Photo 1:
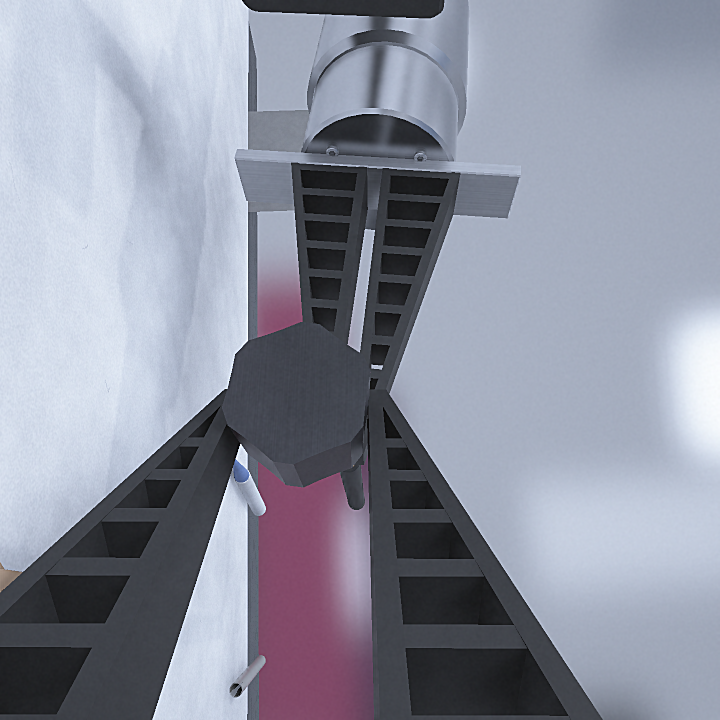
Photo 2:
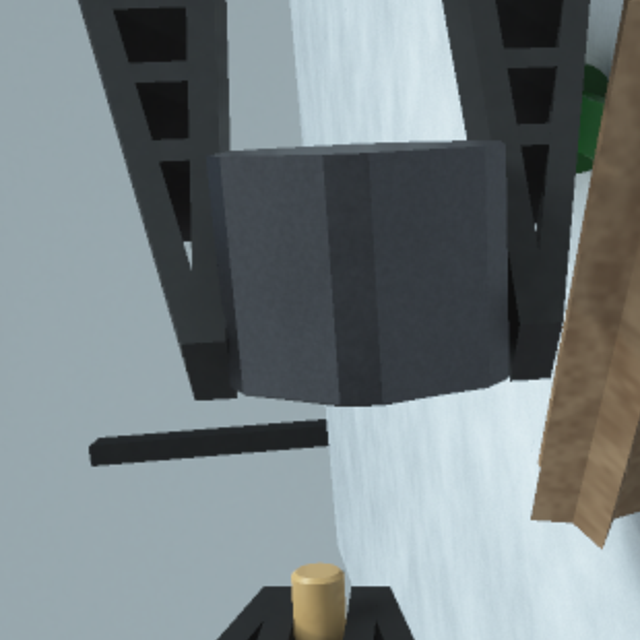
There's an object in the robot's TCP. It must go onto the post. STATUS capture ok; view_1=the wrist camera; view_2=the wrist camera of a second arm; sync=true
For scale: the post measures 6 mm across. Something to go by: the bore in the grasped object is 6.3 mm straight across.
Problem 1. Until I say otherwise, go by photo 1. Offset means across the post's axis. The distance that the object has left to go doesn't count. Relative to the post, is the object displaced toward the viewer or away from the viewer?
Toward the viewer

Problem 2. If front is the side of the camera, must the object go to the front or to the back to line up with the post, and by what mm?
To the back, 5 mm.

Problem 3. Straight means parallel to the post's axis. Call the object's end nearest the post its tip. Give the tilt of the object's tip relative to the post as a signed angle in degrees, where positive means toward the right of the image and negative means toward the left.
-2°

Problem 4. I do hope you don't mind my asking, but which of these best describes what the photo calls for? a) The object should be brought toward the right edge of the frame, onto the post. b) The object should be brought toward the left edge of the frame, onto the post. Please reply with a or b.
a

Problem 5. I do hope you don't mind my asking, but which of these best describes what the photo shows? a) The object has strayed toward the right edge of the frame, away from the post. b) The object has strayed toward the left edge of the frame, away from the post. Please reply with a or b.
b
